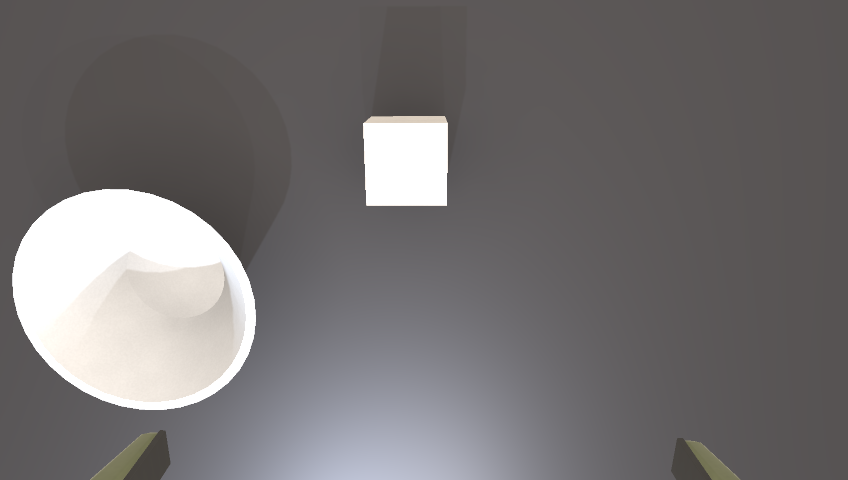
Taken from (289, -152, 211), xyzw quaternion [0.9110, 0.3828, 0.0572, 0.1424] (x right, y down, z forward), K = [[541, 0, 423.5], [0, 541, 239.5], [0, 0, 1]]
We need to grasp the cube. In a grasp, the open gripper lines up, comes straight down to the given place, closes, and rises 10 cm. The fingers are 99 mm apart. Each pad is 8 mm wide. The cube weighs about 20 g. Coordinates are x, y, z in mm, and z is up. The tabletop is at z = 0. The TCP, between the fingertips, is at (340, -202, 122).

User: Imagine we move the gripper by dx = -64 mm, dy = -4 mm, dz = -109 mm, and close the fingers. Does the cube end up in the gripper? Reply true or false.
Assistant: false

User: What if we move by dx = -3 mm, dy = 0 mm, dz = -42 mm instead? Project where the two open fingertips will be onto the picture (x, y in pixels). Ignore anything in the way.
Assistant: (232, 336) and (599, 341)
